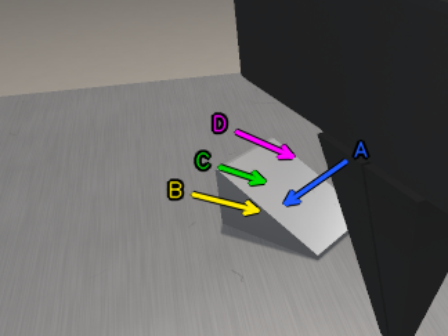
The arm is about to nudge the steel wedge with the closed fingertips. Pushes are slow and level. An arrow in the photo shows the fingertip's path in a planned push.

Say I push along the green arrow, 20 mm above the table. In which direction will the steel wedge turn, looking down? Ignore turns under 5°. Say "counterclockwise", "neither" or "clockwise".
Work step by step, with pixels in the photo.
The push goes from [220, 167] to [263, 181].
In the photo, it goes mostly right.
The center of mass is at [280, 198]. Projected to the push's height, it's at [279, 185].
The push's line passes through the center of mass.
Pushing right, through the center of mass, slides it with almost no turn.
Answer: neither
